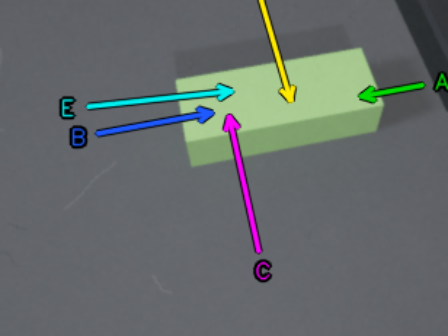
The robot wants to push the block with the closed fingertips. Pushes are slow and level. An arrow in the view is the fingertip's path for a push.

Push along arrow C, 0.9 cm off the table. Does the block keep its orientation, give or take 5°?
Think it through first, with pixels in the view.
The push goes from [258, 251] to [229, 116].
In the view, it goes mostly up.
The center of mass is at [278, 106].
The push's line passes left of the center of mass.
Pushing up, left of the center of mass, turns it clockwise.
Answer: No.
